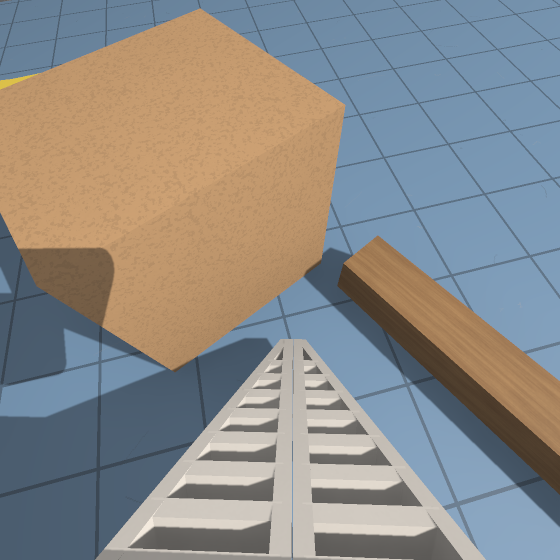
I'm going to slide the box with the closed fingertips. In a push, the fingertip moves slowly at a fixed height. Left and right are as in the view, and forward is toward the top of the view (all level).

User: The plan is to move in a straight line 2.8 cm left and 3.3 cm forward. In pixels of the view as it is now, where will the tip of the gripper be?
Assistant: [229, 279]

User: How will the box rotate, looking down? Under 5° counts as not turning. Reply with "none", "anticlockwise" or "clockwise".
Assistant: none
